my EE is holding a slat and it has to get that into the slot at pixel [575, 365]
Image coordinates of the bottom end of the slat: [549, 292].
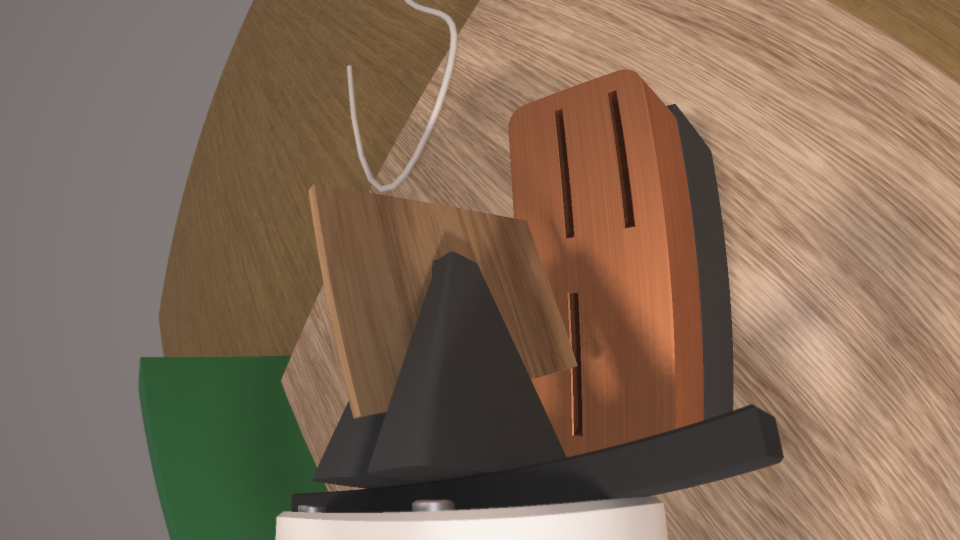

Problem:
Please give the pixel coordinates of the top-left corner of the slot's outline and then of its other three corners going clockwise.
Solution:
[568, 293], [577, 292], [581, 435], [573, 434]

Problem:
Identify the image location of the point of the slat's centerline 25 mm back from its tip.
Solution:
[486, 292]

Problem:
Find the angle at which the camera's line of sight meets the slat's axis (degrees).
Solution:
33.7

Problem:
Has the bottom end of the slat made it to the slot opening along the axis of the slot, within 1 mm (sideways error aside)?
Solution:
No

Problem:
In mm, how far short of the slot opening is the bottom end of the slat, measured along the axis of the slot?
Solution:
15.1 mm

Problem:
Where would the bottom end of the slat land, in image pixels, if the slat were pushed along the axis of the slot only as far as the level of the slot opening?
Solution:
[576, 293]

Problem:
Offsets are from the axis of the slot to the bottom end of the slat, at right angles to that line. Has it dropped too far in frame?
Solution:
No

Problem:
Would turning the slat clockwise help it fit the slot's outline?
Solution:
Yes.

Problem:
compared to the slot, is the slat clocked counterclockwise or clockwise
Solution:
counterclockwise

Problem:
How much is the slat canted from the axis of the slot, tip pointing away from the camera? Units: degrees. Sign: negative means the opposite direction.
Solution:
-1.3

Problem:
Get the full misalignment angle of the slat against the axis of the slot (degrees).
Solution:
2.6
